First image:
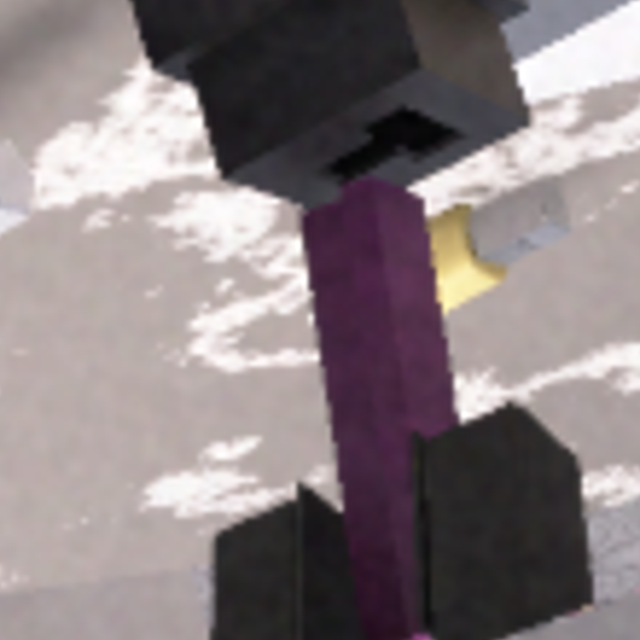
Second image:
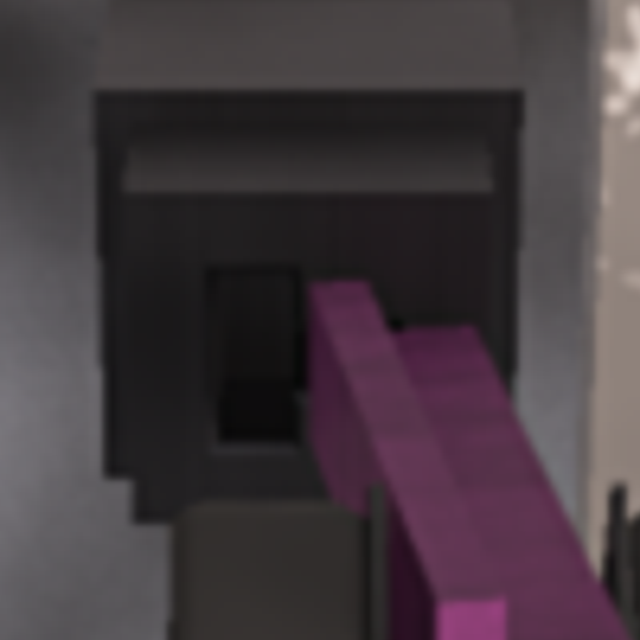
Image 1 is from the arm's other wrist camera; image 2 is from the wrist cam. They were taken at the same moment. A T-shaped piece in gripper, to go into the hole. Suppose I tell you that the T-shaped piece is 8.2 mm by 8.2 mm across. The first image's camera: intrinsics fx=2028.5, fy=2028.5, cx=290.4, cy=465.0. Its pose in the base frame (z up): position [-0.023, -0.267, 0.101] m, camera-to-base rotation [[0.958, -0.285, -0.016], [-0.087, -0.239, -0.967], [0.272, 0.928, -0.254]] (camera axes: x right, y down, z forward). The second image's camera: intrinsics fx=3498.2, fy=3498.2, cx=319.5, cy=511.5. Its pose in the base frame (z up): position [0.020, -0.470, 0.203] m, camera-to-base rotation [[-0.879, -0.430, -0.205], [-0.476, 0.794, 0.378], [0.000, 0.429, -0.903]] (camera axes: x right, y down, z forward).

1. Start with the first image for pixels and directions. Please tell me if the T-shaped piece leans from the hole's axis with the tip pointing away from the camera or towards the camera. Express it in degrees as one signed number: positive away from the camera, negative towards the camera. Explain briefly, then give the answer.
If it were straight, the T-shaped piece would be seen about 69° from end-on
It's seen about 72° from end-on
Its rear end leans 72 - 69 = 3° away from the camera, so its tip points towards the camera
=> -3
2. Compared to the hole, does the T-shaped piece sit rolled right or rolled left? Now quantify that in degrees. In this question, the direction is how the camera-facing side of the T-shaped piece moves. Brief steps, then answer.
Across its tip, its midline runs from (307, 216) to (397, 186)
Matched to the hole, that would run from (307, 216) to (397, 186)
So it's rolled about 0°
=> 0 degrees
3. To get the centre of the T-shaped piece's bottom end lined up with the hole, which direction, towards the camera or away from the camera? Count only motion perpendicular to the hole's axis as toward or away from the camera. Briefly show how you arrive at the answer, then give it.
The first image: tip at (351, 201), hole at (380, 150)
The second image: tip at (391, 356), hole at (308, 362)
Let g be the gap along the axis, d the offset away from the first image's camera, and s the offset to the right in the first image
s ≈ -3.3 mm
In the first image it looks 3.0 mm out along the axis: 0.92 g + 0.38 d = 3.0
In the second image it looks -0.3 mm out along the axis: 0.39 g - 0.84 d - 0.38 s = -0.3
Solving: g = 2.1 mm, d = 2.8 mm
=> Towards
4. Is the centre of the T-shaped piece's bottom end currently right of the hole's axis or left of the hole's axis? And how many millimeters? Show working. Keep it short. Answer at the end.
Tip at (351, 201), hole at (380, 150)
Gap along the axis ≈ 2.1 mm
Pushed straight in, it lands at (344, 177)
Its miss has a component of 42.9 px left
Scale that way ≈ 13.13 px/mm
Offset = 42.9 / 13.13 = 3.3 mm
=> 3.3 mm left
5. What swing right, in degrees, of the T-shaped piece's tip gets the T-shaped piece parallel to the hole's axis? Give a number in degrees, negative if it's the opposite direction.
-8
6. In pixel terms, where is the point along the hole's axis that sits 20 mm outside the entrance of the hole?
(458, 393)
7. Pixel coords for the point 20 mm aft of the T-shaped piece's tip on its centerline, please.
(391, 454)
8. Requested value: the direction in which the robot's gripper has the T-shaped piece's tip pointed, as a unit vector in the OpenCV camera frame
[-0.14, -0.97, 0.18]
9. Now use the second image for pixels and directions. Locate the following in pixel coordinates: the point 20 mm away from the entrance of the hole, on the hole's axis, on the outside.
(306, 536)
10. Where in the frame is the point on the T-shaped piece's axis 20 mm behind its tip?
(469, 533)
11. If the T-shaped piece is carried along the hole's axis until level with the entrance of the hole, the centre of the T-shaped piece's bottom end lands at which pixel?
(391, 340)
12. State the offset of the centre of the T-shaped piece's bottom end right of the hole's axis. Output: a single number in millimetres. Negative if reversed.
4.2
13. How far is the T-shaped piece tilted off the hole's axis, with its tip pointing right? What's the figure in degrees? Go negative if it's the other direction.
-9
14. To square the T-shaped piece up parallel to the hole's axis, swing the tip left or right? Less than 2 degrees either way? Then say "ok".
Right
